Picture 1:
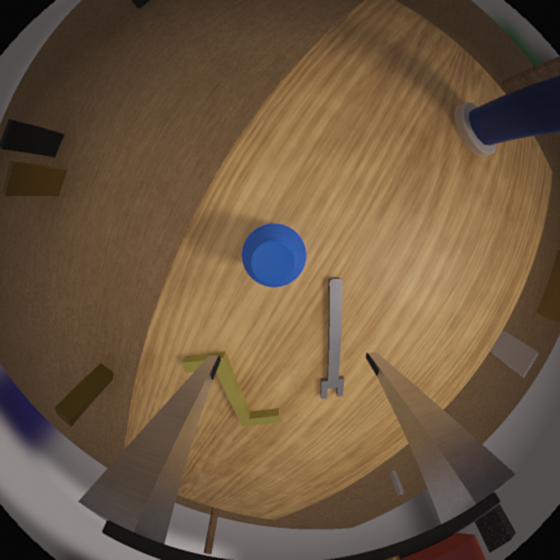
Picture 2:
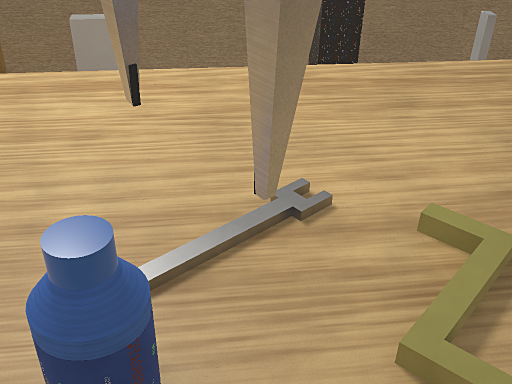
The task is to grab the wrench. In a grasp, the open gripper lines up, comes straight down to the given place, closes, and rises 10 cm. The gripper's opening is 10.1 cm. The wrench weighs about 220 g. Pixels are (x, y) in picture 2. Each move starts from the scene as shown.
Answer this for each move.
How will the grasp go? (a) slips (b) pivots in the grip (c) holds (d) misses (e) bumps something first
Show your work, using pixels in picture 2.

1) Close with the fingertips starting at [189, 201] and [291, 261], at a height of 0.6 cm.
Way in: clear.
The fingers overlap it by 0.3 cm from their tips.
Width at the pads: 1.5 cm
Once gripped, the pads press on it about 5° from head-on.
Weight: about 220 g
Center of mass: [237, 231], 0.1 cm horizontally from the middle of where it's gripped
The pads can hold that.
Answer: c

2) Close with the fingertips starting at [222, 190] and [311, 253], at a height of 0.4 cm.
Way in: clear.
The fingers overlap it by 0.5 cm from their tips.
Width at the pads: 1.4 cm
Once gripped, the pads press on it head-on.
Weight: about 220 g
Center of mass: [237, 231], 2.4 cm horizontally from the middle of where it's gripped
The pads can hold that.
Answer: c

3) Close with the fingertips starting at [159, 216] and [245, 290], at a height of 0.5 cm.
Way in: clear.
The fingers overlap it by 0.4 cm from their tips.
Width at the pads: 1.4 cm
Once gripped, the pads press on it head-on.
Weight: about 220 g
Center of mass: [237, 231], 3.4 cm horizontally from the middle of where it's gripped
The pads can hold that.
Answer: c

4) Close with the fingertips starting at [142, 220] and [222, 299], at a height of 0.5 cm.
Way in: clear.
The fingers overlap it by 0.3 cm from their tips.
Width at the pads: 1.4 cm
Once gripped, the pads press on it head-on.
Weight: about 220 g
Center of mass: [237, 231], 4.9 cm horizontally from the middle of where it's gripped
The pads can hold that.
Answer: c

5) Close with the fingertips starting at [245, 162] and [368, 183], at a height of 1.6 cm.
Way in: clear.
Between the pads: nothing. They close 0.7 cm short of it.
Answer: d

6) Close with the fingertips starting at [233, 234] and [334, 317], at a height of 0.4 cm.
Way in: a finger hits the wrench at [235, 227].
Answer: e

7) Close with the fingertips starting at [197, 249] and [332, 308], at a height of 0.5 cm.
Way in: a finger hits the wrench at [198, 243].
Answer: e
